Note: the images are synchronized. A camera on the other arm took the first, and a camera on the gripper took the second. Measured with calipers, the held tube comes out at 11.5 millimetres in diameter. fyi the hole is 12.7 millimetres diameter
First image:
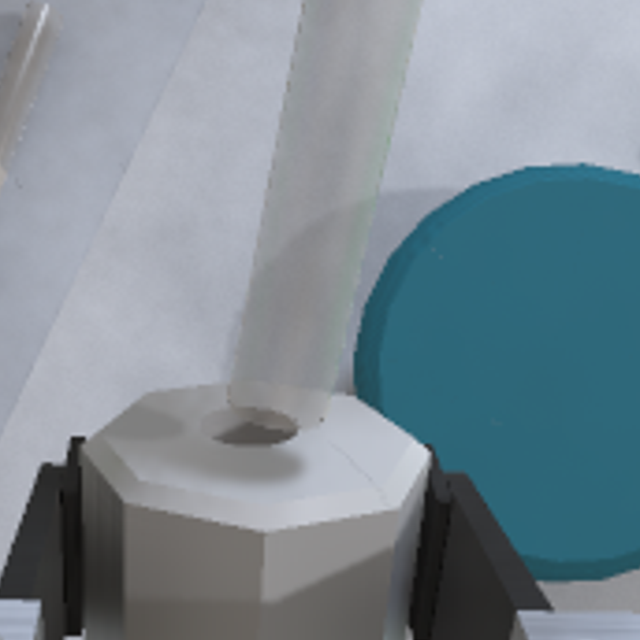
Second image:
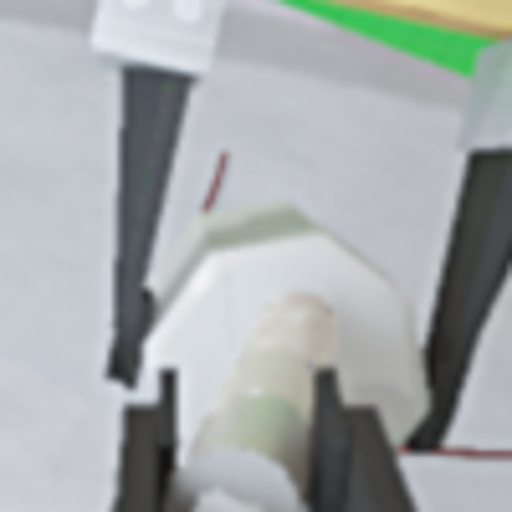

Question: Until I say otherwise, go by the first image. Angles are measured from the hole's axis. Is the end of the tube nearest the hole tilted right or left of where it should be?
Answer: left
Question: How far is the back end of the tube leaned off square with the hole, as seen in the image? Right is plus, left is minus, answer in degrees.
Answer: 8°
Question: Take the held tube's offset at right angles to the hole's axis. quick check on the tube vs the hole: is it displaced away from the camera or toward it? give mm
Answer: toward the camera, 11.0 mm
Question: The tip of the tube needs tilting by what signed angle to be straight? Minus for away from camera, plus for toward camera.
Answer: -3°
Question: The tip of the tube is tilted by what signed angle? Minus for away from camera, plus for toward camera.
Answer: +3°
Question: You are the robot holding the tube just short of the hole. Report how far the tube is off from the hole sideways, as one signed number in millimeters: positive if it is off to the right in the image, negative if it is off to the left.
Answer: +3.2 mm
